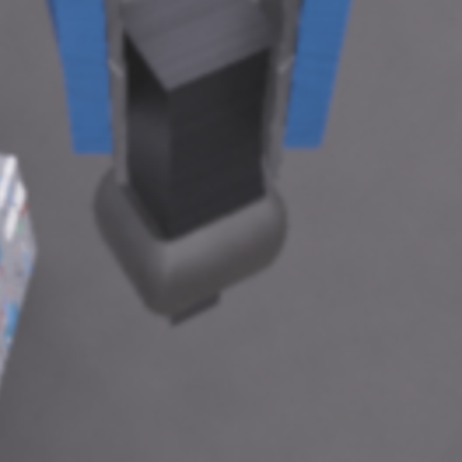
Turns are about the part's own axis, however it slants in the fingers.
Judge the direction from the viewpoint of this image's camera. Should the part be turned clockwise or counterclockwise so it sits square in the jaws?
clockwise

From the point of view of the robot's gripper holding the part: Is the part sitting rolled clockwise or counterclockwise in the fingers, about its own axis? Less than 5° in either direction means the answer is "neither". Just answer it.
counterclockwise

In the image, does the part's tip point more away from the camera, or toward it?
away
